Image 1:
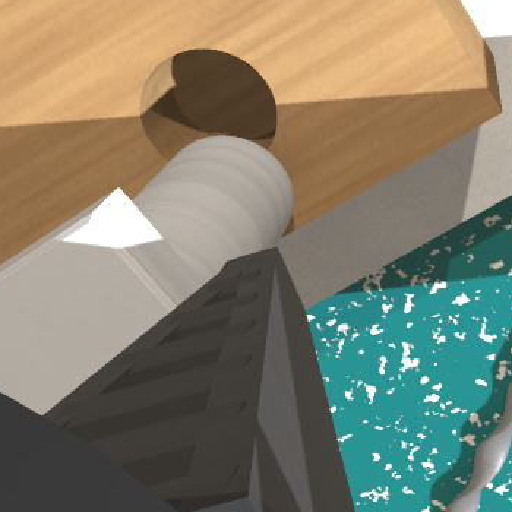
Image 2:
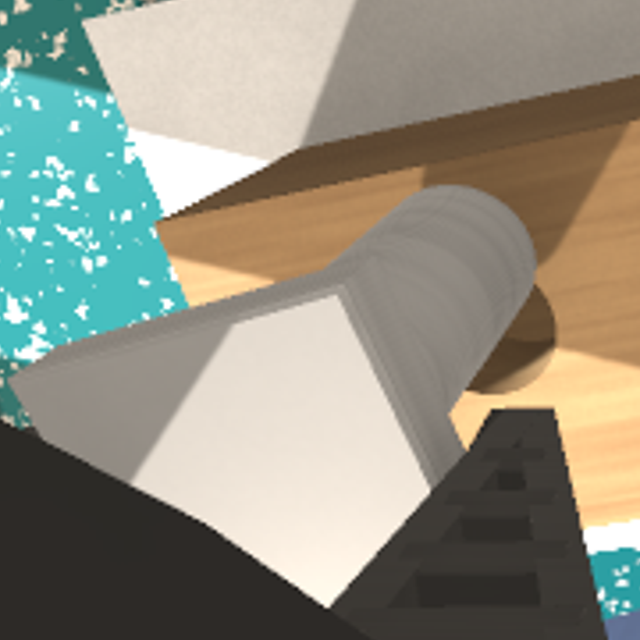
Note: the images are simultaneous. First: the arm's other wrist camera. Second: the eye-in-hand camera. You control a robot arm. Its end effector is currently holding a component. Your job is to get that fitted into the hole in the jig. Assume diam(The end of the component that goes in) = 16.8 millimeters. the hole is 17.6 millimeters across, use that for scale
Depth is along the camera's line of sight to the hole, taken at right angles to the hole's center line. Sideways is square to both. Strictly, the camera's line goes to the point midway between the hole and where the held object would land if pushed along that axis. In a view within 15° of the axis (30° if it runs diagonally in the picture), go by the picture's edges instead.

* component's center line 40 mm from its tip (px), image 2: [298, 438]
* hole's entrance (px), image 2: [481, 326]
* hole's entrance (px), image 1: [209, 113]
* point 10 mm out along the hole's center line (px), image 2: [447, 364]
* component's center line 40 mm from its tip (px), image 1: [111, 355]
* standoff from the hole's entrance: 0.0033 m
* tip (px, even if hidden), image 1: [232, 191]
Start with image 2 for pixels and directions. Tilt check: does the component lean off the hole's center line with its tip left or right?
left
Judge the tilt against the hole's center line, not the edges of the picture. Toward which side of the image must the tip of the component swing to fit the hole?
Right
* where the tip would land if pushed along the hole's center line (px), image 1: [237, 182]
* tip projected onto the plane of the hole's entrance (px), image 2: [474, 243]
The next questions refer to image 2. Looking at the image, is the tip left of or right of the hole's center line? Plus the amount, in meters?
left, 0.0071 m
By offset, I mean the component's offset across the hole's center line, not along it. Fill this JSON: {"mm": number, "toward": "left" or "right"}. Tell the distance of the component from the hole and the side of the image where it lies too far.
{"mm": 7.1, "toward": "left"}
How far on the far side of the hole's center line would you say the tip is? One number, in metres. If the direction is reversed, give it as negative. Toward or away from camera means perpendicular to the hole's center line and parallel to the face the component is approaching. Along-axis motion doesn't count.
-0.0073
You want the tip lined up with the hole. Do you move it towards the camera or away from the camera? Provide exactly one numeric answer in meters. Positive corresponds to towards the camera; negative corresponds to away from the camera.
-0.0073
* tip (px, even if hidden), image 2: [462, 253]
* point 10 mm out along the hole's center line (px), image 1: [189, 137]
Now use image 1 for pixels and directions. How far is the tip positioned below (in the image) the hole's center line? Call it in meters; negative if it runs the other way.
0.0098
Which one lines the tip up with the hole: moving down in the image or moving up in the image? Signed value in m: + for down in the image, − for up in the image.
-0.0098
